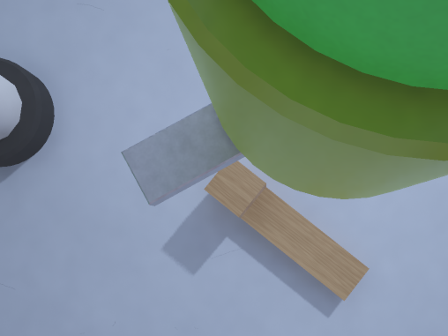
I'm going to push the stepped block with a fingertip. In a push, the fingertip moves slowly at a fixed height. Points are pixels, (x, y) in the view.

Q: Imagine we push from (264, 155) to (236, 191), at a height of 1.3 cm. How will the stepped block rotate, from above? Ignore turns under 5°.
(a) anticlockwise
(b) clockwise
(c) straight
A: a
